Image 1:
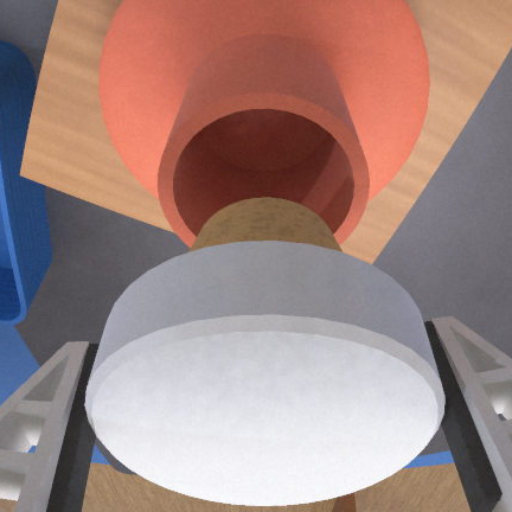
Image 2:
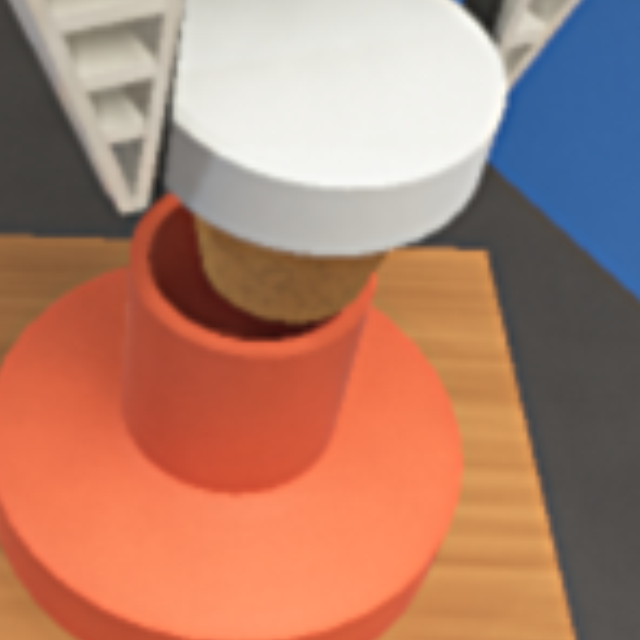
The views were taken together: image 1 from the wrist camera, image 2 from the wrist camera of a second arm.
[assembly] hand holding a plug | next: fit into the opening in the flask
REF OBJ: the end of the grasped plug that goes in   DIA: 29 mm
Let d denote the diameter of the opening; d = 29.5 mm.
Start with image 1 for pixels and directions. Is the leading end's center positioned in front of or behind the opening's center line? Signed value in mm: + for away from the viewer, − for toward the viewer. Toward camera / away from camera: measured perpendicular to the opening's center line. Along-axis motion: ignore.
+7
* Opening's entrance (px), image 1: (263,192)
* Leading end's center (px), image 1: (265,256)
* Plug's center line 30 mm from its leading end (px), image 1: (264,420)
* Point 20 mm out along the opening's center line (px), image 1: (262,276)
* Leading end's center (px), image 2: (286,257)
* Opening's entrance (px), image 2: (253,261)
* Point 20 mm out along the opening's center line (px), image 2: (271,153)
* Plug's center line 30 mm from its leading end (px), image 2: (322,75)
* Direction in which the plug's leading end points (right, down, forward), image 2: [-0.05, 0.61, 0.79]
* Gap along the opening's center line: 8 mm
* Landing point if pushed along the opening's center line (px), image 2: (278,295)
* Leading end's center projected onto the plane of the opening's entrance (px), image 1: (265,227)

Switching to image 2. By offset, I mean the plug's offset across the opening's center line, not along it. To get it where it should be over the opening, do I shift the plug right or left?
left

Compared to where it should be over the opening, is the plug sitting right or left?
right
